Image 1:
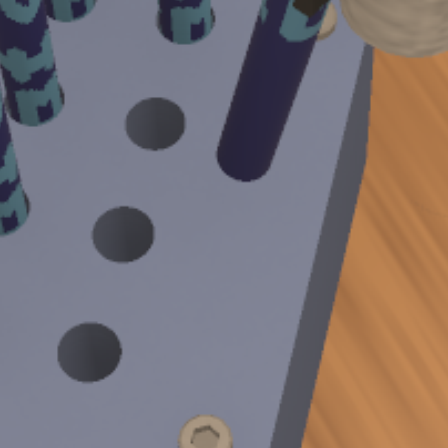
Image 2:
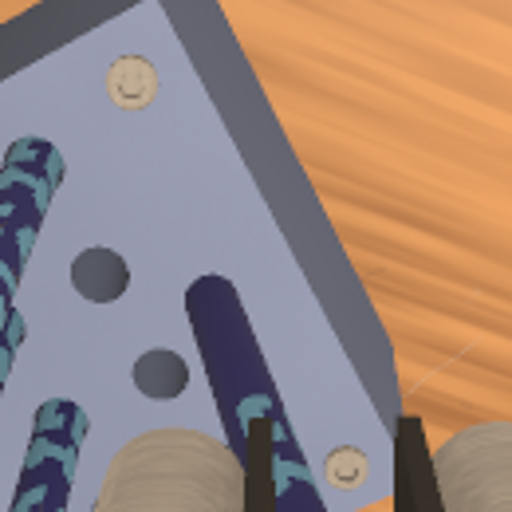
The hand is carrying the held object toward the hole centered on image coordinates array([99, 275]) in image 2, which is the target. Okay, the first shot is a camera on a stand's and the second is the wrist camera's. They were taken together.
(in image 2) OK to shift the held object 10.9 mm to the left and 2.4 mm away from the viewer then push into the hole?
No. Tilt the held object's back end 9 degrees to the left and 4 degrees away from the viewer, pivoting on its tip. Then make that move, and slide it straight in.

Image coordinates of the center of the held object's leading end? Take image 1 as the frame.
(244,155)

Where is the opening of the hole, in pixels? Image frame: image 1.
(155,123)

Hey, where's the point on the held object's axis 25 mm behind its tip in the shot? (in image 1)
(286,29)

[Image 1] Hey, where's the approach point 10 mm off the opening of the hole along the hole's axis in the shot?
(149,70)

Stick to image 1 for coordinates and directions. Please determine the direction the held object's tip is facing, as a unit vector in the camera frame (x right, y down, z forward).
[-0.11, 0.47, 0.88]

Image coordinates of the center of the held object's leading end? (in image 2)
(211,300)

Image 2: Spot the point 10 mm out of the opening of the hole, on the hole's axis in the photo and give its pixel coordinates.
(89,316)

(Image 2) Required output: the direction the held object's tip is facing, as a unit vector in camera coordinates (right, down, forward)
[-0.15, -0.52, 0.84]

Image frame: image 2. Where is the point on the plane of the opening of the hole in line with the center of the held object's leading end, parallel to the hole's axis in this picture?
(213,274)

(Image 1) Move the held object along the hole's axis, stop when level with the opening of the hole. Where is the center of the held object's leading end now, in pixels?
(245,189)
